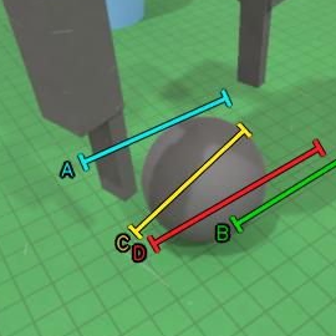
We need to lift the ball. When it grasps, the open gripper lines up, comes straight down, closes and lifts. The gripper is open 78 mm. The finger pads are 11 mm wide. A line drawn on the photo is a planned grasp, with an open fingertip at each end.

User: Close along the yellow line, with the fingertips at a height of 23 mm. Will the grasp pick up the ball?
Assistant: Yes
